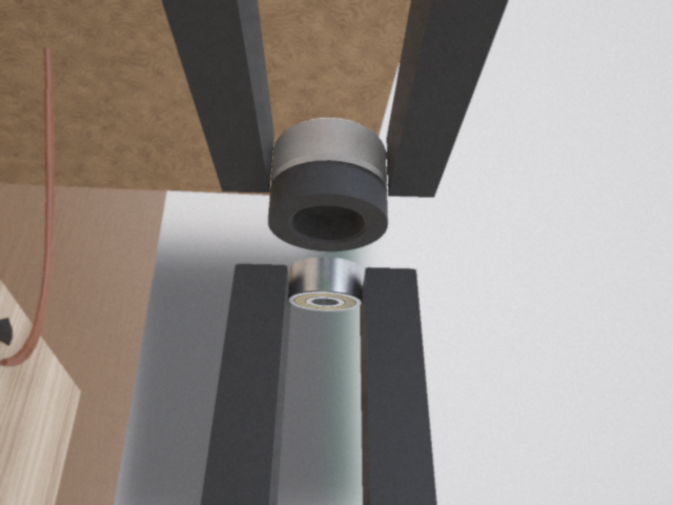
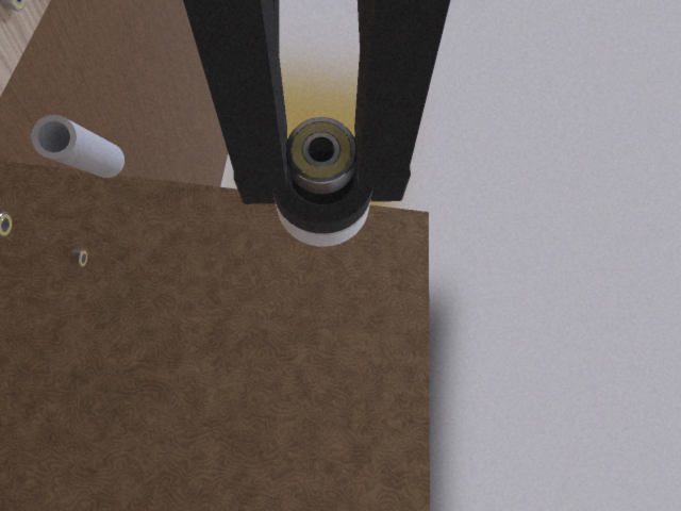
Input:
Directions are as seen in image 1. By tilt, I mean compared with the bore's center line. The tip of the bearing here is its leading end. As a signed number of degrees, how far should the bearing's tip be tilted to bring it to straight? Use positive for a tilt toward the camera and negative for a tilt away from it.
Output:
-5°
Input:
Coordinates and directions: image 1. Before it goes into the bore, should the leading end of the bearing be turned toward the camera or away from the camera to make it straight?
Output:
away
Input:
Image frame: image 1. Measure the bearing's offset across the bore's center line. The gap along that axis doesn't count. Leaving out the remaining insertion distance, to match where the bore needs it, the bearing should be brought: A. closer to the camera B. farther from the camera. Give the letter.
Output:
A
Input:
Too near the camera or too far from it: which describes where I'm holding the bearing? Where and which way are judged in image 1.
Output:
Too far from it.
